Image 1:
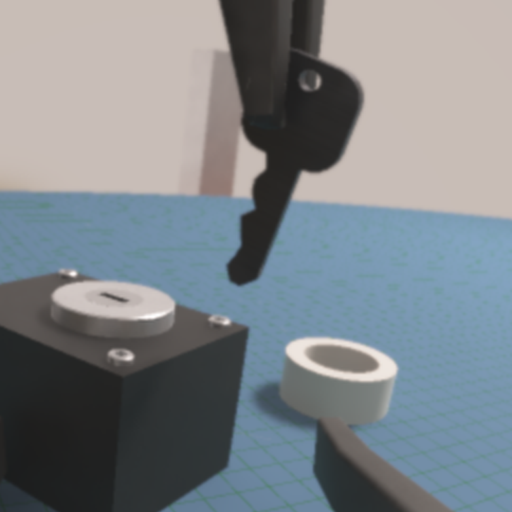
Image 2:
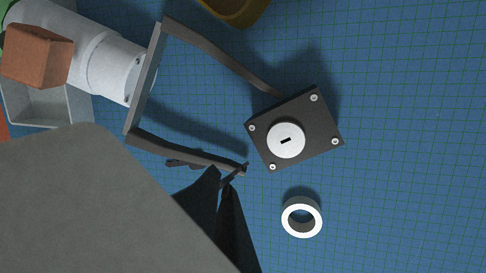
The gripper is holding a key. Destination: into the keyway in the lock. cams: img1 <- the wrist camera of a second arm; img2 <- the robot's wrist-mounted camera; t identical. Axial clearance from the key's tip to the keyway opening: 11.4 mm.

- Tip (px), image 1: x=236, y=282
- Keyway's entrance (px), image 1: x=113, y=297
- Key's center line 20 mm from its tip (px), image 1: x=268, y=197
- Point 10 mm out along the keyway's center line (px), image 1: x=117, y=256
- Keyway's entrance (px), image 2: x=285, y=140
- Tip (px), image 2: x=247, y=163
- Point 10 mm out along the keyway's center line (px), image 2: x=284, y=144
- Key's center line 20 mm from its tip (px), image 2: x=233, y=173
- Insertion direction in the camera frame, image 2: [0.24, -0.27, 0.93]
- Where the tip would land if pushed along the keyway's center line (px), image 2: x=250, y=157
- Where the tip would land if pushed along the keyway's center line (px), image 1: x=229, y=333
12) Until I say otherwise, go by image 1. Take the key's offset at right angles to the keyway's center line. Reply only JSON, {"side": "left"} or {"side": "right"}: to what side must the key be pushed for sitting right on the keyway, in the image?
{"side": "left"}
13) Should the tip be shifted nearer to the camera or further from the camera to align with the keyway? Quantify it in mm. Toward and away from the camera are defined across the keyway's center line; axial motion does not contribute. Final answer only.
17.4 mm further
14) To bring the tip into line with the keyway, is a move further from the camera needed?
Yes
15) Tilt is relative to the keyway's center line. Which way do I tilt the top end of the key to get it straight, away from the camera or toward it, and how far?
Away from the camera, 15 degrees
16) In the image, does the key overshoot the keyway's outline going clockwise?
No.
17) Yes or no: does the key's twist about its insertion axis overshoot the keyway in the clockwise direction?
No
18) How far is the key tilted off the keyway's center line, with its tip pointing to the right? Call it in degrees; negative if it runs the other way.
-11
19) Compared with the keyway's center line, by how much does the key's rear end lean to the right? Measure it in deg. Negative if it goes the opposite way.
11
